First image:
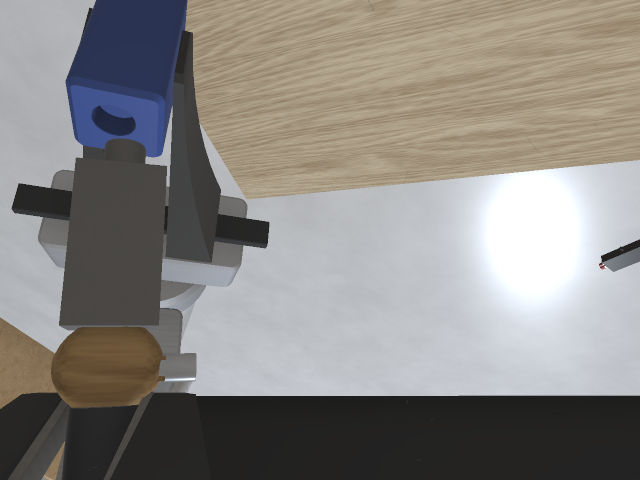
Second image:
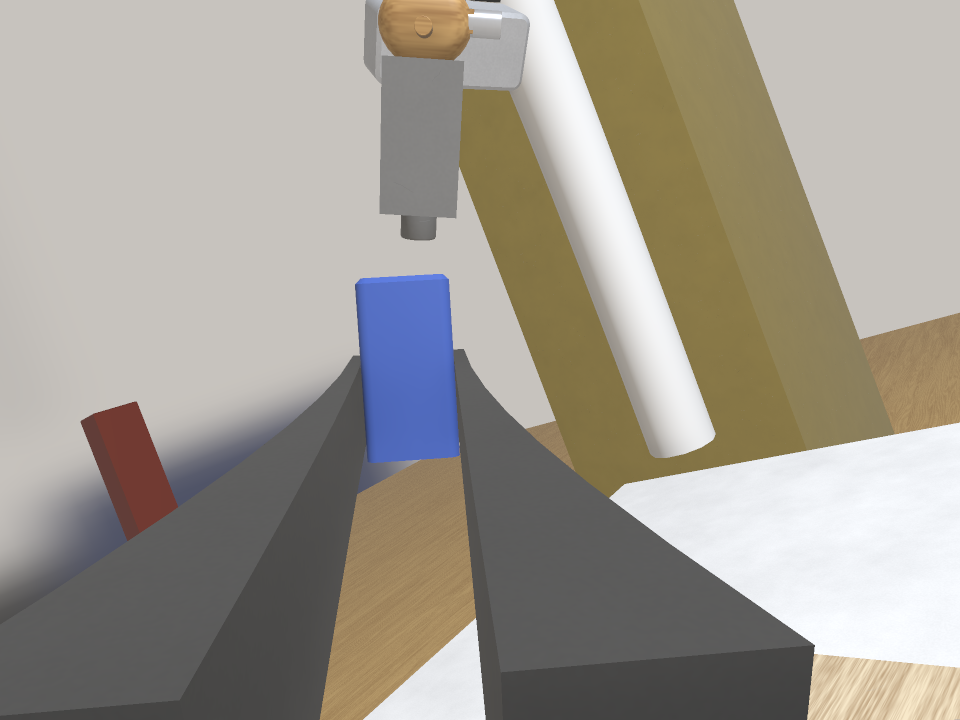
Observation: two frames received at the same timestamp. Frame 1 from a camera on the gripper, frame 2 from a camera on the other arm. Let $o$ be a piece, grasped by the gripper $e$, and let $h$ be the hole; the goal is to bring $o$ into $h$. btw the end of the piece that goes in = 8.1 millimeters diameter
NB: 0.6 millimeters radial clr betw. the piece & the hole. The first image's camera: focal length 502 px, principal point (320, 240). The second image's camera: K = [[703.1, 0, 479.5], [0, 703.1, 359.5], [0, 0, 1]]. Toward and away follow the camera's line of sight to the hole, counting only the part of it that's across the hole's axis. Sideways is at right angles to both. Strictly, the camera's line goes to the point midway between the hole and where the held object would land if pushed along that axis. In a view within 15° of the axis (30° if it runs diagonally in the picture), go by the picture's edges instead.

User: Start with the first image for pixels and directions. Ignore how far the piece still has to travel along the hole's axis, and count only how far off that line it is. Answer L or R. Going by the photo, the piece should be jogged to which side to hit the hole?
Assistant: L
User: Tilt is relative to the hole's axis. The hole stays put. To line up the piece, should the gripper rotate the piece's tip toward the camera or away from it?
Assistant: Rotate the tip 14.9° away from the camera.
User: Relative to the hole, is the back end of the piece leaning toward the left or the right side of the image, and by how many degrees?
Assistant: Toward the right side, 9.0 degrees
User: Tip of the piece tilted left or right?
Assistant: Left
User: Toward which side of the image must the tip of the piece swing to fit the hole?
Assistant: Right
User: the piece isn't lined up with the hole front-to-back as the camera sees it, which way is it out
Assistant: forward, toward the camera
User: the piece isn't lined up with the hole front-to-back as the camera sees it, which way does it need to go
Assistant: back, away from the camera
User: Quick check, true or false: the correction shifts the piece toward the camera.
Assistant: False
